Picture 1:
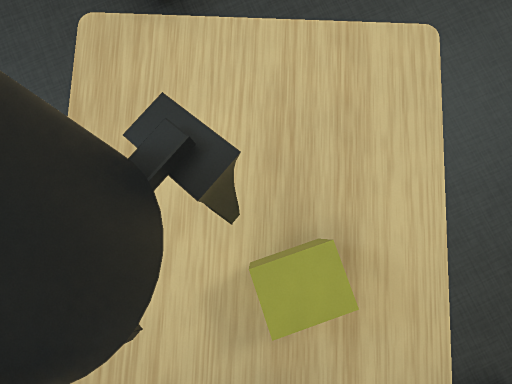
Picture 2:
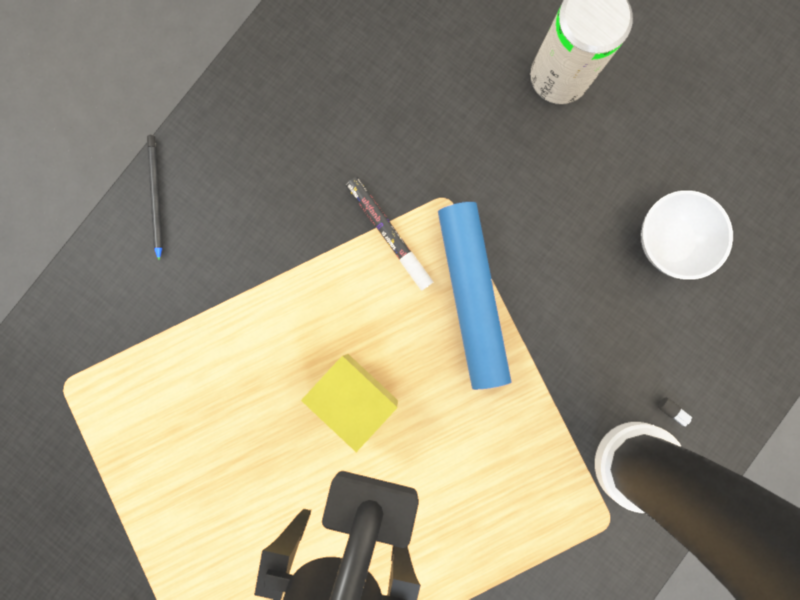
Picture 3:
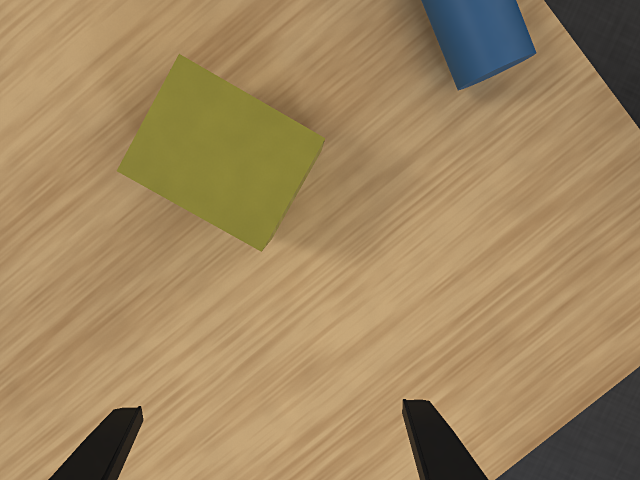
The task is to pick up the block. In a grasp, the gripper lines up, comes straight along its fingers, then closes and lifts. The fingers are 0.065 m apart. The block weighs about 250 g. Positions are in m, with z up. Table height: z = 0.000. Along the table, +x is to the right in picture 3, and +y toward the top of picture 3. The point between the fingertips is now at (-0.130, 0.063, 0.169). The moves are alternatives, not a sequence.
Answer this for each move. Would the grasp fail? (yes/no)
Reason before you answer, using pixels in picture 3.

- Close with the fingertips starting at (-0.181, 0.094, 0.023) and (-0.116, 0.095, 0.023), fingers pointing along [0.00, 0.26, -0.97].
Open fingertips: (195, 237) and (318, 235)
Their height above the table: 0.023 m
Way in: clear.
The fingers overlap it by 0.022 m from their tips.
They only catch its edge, so the first finger pushes it aside.
Answer: yes

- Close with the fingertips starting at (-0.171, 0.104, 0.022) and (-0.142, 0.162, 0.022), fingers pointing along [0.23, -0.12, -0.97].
Open fingertips: (213, 218) and (267, 106)
Their height above the table: 0.022 m
Way in: clear.
The fingers overlap it by 0.044 m from their tips.
Width at the pads: 0.058 m
Once gripped, the pads press on it head-on.
Weight: about 250 g
Center of mass: (231, 159)
The pads can hold that.
Answer: no
